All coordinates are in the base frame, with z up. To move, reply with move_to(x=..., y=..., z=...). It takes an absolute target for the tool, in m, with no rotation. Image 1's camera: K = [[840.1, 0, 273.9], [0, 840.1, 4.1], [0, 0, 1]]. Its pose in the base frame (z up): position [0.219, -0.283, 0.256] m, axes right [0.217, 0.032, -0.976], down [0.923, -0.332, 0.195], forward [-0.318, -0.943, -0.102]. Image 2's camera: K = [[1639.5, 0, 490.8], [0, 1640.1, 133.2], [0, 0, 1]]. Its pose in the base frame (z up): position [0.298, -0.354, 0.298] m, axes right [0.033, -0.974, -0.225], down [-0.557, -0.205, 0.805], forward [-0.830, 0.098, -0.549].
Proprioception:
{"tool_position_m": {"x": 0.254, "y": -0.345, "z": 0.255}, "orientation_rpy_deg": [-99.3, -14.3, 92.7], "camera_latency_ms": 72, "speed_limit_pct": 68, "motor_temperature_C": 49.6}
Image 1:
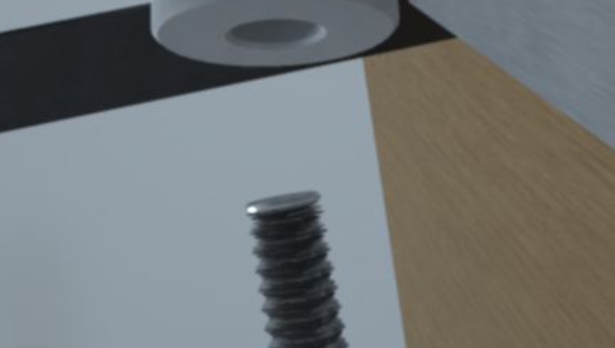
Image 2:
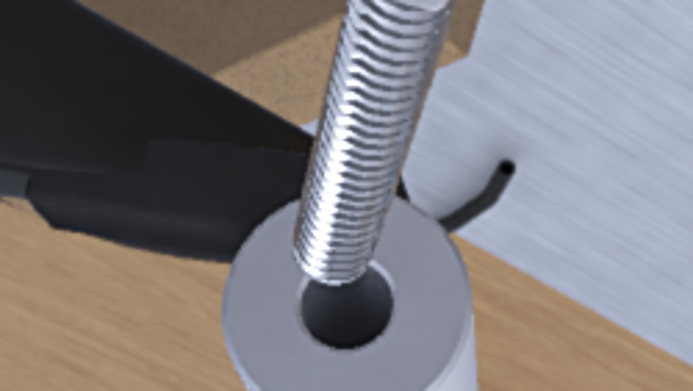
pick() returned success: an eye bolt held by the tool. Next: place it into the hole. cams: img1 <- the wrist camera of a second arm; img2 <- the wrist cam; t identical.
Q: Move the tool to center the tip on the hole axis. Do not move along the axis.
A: move_to(x=0.254, y=-0.345, z=0.255)
